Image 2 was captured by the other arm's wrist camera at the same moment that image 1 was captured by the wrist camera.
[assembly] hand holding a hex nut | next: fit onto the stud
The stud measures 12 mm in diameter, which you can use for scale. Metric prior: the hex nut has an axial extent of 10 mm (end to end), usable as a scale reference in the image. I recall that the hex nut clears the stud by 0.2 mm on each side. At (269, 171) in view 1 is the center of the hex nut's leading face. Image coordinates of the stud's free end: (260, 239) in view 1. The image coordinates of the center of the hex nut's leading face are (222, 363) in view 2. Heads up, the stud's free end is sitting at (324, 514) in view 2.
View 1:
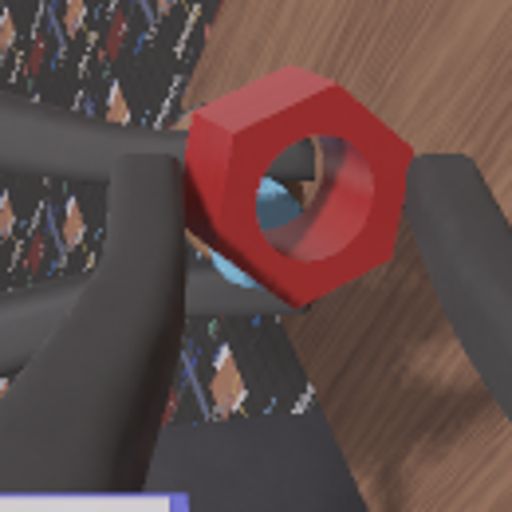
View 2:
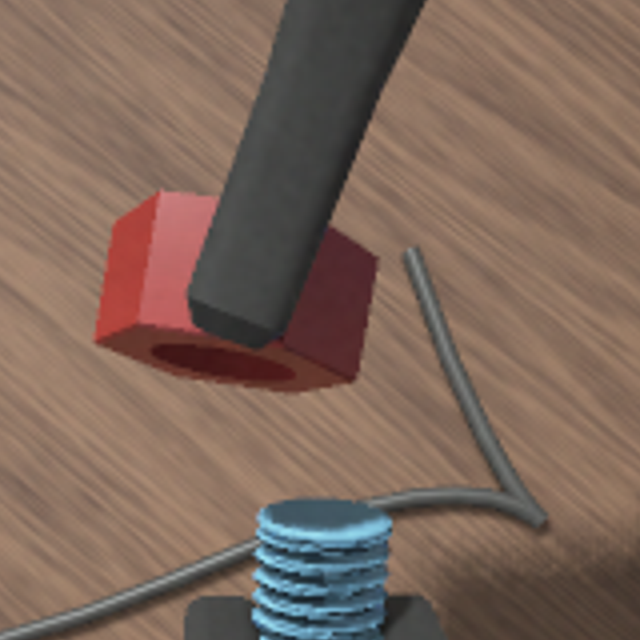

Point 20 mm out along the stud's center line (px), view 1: (279, 274)
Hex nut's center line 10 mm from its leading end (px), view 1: (314, 198)
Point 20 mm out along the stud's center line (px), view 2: (339, 273)
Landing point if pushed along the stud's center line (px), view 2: (218, 513)
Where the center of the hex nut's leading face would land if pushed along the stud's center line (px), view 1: (258, 159)
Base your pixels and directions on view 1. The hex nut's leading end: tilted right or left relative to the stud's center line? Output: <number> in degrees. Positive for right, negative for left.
-20
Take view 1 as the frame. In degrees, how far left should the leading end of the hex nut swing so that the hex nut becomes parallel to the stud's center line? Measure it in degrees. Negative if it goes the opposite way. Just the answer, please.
-20
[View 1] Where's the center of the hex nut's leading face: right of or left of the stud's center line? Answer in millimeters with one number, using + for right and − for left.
-0.4
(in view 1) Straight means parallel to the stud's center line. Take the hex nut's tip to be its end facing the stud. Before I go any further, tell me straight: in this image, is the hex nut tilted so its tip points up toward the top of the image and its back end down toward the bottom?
Yes
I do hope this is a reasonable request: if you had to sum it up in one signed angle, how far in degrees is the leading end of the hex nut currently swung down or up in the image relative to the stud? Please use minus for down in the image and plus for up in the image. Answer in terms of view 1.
+8°
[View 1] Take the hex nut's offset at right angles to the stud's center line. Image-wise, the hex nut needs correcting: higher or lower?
Lower
